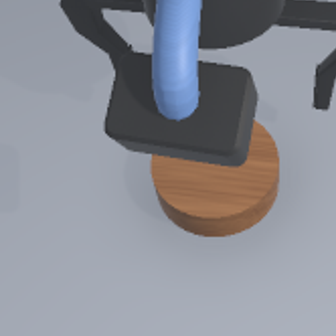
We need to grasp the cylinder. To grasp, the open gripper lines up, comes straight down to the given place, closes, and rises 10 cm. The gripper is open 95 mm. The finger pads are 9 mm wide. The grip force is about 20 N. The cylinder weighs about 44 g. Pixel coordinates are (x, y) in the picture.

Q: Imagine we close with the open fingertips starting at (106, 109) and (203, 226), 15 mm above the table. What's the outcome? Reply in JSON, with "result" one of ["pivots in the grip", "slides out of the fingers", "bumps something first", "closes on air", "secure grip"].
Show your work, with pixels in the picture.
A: Way in: a finger hits the cylinder at (210, 216).
Answer: {"result": "bumps something first"}
